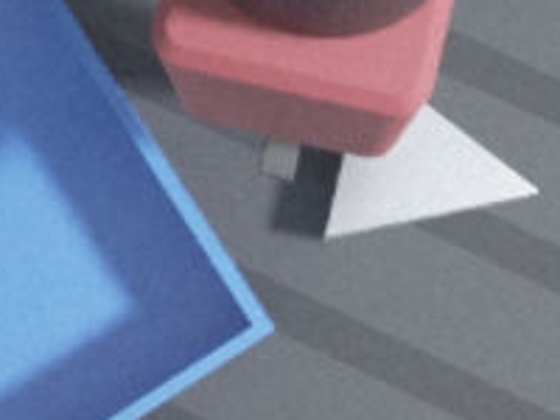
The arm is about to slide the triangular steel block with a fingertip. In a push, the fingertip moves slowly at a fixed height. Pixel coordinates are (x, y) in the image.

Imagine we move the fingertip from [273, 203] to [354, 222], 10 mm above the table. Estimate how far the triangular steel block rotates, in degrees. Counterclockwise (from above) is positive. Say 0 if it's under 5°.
21
